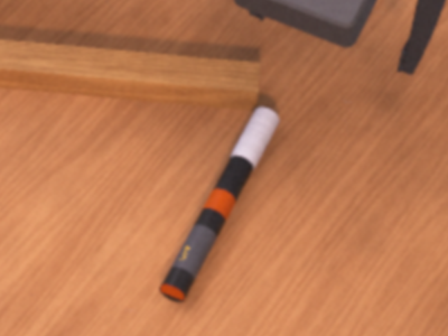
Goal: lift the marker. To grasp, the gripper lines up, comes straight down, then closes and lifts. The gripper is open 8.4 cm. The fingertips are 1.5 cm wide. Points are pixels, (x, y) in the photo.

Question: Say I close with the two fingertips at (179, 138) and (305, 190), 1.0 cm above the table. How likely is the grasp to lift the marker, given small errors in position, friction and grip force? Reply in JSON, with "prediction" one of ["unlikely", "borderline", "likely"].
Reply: {"prediction": "borderline"}
